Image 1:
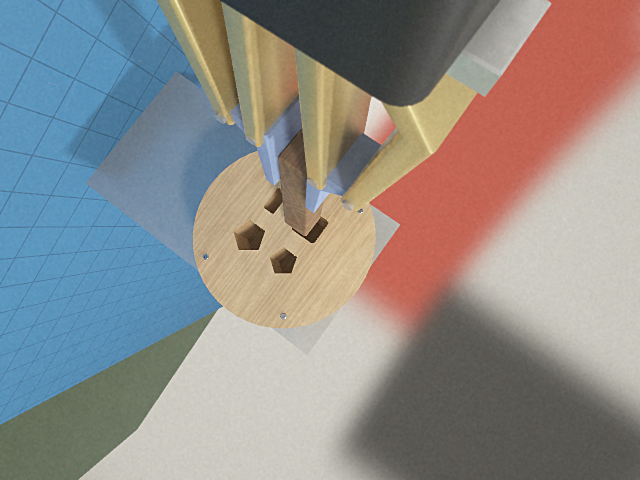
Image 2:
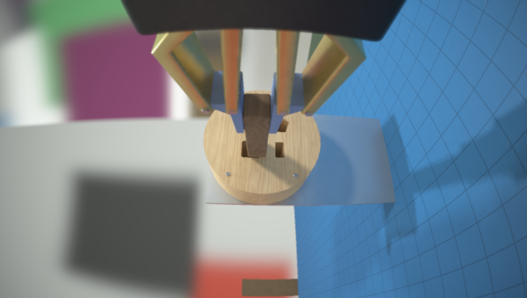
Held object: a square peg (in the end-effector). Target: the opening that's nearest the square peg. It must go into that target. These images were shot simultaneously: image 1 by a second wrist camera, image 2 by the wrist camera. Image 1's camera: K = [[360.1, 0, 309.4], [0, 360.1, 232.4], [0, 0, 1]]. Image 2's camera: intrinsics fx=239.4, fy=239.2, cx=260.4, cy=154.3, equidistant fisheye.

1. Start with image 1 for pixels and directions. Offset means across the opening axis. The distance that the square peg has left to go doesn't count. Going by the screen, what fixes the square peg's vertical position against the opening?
Bring it lower

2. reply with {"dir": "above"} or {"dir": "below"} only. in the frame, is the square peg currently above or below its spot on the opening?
{"dir": "above"}

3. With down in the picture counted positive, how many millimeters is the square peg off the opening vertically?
-3.7 mm

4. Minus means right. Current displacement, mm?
4.9 mm

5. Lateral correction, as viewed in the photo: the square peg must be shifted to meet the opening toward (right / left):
Right

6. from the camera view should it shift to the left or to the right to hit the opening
to the right

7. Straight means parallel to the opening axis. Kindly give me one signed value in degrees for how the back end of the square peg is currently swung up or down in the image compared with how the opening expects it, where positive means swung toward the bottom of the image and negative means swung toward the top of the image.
-6°

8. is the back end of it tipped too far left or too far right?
right

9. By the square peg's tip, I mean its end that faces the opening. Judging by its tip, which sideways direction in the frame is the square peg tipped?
Left

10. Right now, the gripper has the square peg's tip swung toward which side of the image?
Left
